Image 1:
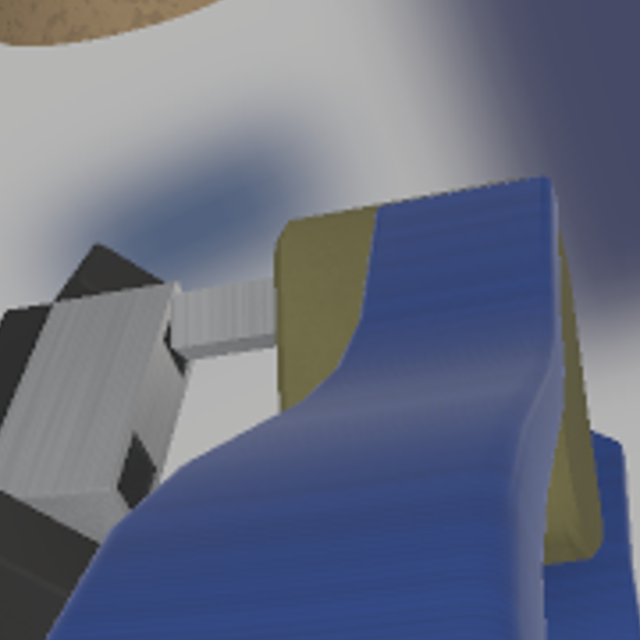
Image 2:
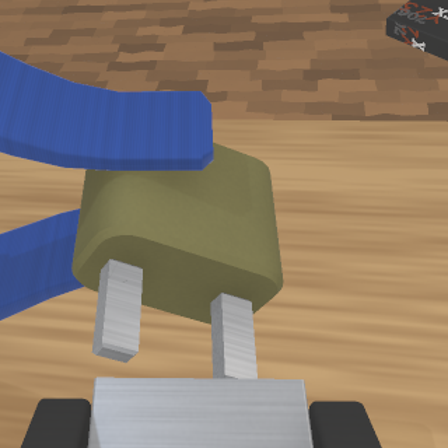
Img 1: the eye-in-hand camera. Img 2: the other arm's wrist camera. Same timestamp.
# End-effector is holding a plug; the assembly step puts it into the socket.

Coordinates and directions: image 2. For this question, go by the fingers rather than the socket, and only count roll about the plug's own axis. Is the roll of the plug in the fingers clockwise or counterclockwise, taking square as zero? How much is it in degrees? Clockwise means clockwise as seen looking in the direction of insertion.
29 degrees counterclockwise
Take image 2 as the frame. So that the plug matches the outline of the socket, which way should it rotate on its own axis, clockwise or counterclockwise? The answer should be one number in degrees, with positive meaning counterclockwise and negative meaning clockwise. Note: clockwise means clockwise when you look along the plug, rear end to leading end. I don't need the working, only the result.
-29
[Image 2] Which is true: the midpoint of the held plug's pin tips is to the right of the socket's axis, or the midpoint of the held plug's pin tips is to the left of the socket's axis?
Left
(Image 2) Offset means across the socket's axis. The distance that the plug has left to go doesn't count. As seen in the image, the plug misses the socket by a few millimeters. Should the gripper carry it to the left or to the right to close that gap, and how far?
To the right, 4 mm
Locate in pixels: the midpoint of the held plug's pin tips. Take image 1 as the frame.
(176, 425)
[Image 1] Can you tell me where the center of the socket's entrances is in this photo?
(159, 403)
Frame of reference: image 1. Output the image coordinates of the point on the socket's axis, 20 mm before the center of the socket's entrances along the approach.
(334, 377)
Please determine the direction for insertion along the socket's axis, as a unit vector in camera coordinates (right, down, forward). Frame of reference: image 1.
[-0.97, 0.19, 0.12]
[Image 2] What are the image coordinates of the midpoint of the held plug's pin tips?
(176, 371)
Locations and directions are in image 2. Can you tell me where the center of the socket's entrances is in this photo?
(198, 390)
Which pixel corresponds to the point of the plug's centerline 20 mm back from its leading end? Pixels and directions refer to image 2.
(178, 259)
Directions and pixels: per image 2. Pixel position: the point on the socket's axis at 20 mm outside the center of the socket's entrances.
(196, 274)
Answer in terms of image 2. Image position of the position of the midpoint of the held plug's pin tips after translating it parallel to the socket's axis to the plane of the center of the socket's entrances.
(176, 389)
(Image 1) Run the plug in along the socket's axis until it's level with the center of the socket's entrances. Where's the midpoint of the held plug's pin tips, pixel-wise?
(153, 428)
